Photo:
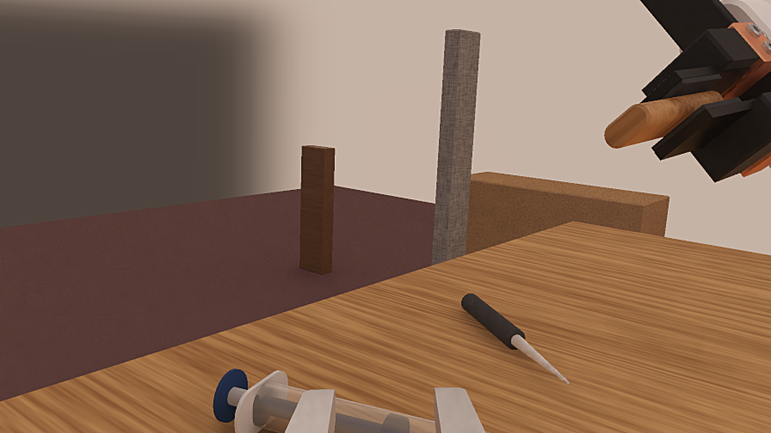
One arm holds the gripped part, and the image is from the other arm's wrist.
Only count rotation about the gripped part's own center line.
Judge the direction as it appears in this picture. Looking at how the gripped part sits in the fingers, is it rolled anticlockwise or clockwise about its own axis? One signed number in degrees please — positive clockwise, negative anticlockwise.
3
